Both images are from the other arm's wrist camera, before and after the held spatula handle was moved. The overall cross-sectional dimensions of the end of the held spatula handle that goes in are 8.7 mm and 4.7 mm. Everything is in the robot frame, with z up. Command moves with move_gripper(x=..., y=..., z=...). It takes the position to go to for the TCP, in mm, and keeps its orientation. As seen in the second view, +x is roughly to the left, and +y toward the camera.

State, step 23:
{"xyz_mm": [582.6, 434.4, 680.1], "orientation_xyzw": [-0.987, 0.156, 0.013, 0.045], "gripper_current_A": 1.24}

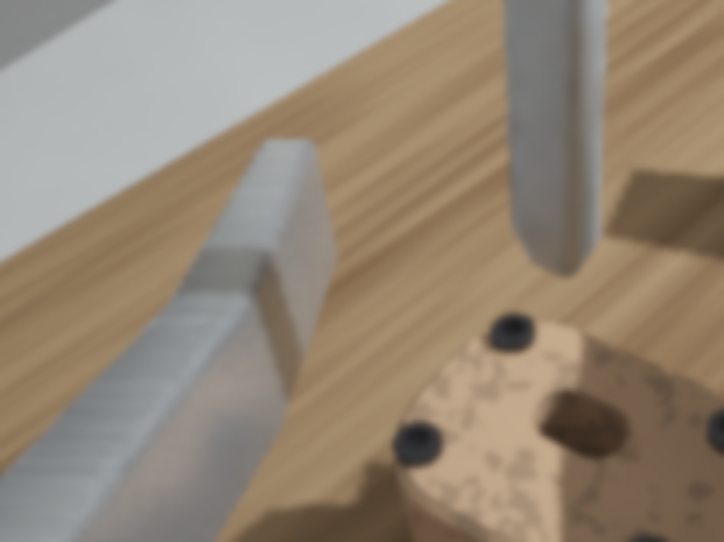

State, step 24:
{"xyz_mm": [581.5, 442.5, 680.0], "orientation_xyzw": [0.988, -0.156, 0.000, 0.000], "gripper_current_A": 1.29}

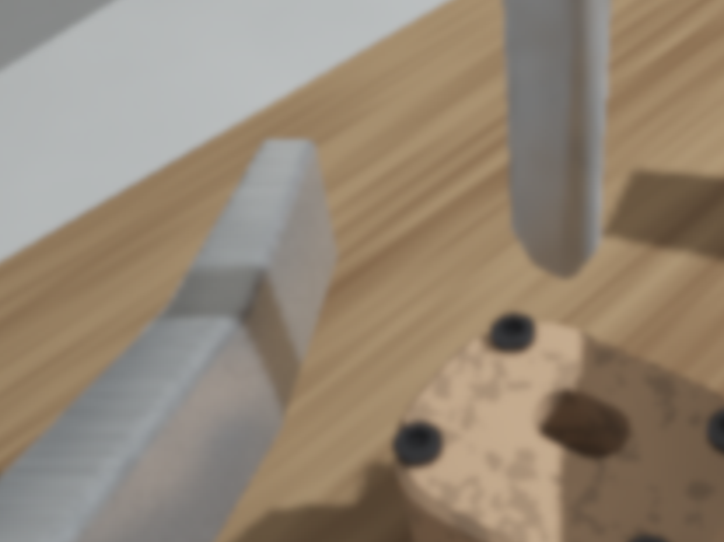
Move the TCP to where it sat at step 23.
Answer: move_gripper(x=582.6, y=434.4, z=680.1)

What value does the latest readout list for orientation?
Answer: [0.988, -0.156, 0.000, 0.000]

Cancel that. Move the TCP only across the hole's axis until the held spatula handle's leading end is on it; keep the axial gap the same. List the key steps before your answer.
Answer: Now at [581.5, 442.5, 680.0]
Move by [-1.0, -2.1, 0.0]
x: 581.5 - 1.0 = 580.5
y: 442.5 - 2.1 = 440.4
z: 680.0 + 0.0 = 680.0
=> move_gripper(x=580.5, y=440.4, z=680.0)
